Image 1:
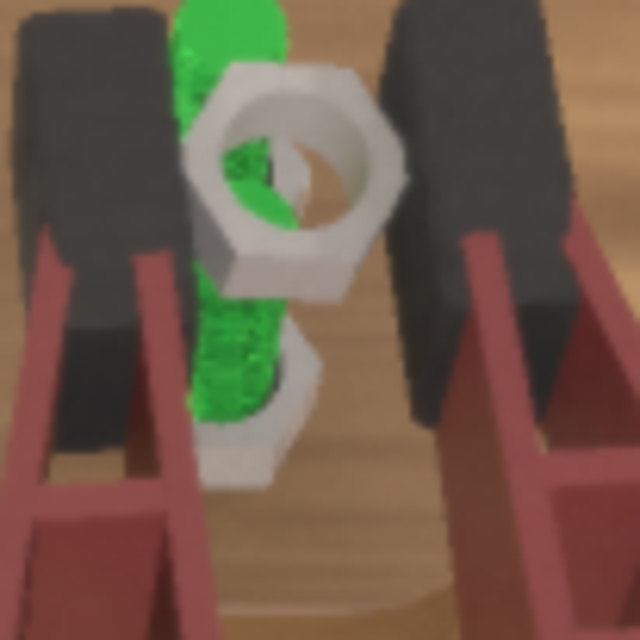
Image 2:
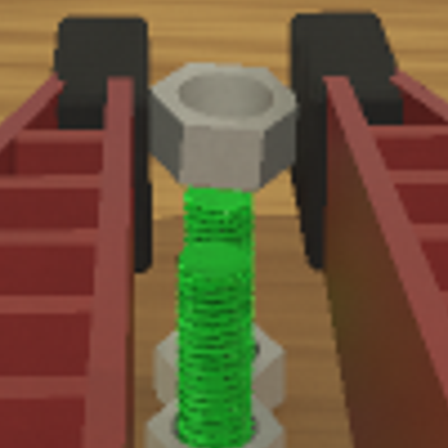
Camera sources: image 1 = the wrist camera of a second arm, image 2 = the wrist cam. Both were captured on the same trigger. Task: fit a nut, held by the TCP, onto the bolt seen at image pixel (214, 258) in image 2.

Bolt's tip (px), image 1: (239, 227)
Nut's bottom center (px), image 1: (276, 205)
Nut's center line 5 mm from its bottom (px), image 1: (294, 160)
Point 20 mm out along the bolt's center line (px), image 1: (275, 12)
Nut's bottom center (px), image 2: (220, 157)
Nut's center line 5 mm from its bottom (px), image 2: (225, 96)
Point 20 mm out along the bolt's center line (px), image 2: (213, 14)
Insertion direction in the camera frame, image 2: [0.02, 0.96, 0.29]
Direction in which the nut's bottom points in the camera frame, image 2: [-0.06, 0.93, 0.37]
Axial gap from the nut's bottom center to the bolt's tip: 11 mm
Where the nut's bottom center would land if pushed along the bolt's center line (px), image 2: (220, 289)
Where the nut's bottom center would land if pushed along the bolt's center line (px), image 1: (256, 313)

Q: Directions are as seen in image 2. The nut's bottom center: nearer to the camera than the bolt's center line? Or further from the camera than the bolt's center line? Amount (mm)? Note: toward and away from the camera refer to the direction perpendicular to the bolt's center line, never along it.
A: Nearer, 5 mm

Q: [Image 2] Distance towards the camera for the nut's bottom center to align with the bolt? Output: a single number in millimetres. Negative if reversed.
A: -5

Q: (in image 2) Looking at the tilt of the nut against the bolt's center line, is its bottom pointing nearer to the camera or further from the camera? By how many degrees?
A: Further, 5°

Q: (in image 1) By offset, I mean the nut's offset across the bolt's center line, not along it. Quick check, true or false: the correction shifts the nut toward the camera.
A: False

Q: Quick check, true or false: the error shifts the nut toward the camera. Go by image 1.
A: True
